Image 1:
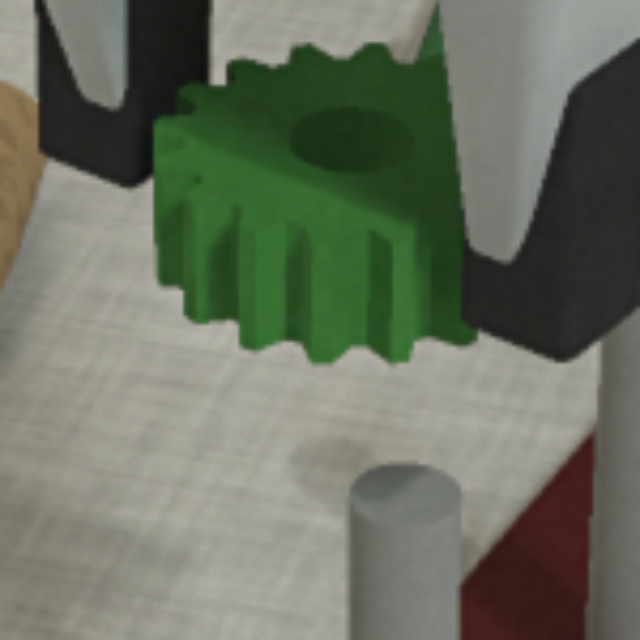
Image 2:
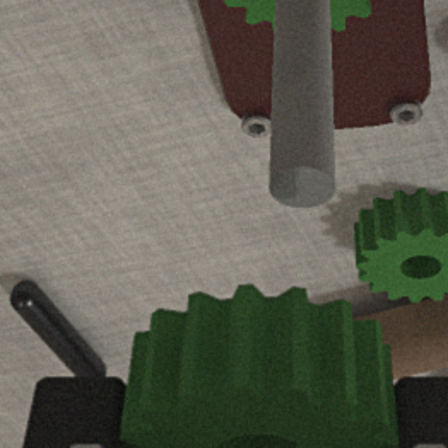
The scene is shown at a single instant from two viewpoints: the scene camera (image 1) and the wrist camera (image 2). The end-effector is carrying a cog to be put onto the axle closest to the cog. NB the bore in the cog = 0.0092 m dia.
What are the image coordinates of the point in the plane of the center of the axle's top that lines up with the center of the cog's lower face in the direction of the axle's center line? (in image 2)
(267, 195)
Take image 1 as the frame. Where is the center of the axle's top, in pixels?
(405, 494)
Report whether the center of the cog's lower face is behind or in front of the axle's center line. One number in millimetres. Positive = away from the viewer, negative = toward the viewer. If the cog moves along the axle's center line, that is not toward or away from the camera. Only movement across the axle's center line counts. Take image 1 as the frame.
1.3
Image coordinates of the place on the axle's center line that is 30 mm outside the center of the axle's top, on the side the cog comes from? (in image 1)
(412, 149)
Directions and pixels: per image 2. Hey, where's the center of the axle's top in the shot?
(302, 188)
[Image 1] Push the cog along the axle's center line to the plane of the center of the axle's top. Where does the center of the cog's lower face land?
(345, 483)
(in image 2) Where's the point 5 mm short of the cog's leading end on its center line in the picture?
(260, 402)
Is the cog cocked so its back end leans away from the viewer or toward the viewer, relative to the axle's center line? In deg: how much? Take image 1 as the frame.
Toward, 0.7°
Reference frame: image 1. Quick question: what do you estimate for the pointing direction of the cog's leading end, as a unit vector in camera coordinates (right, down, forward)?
[0.00, 0.84, 0.54]
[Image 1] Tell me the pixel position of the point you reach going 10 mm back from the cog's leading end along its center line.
(350, 140)
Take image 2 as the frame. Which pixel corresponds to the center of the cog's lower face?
(261, 354)
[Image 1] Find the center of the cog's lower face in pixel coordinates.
(348, 257)
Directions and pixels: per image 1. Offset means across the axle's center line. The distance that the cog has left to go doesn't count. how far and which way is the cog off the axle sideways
4.5 mm left
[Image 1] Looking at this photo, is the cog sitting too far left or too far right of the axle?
It's sitting too far left.
